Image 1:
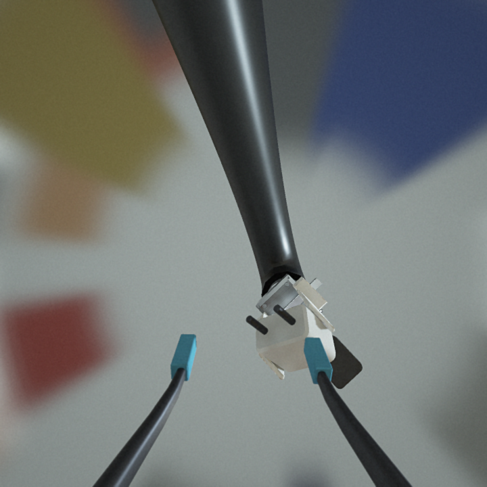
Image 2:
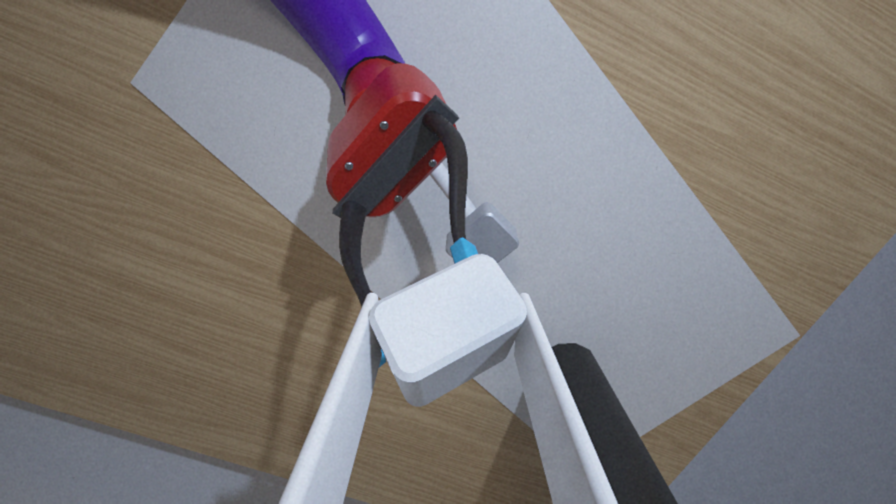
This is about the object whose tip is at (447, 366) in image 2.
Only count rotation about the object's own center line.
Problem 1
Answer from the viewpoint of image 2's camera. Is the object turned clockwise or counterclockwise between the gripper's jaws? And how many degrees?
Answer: Counterclockwise, 28.9 degrees
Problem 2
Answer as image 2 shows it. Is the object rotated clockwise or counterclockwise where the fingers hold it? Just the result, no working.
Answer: Counterclockwise
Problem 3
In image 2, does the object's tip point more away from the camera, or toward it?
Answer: Away
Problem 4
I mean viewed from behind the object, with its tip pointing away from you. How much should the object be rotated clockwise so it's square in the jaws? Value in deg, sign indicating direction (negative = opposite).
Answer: 28.9
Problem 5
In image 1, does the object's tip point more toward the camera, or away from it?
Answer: Toward
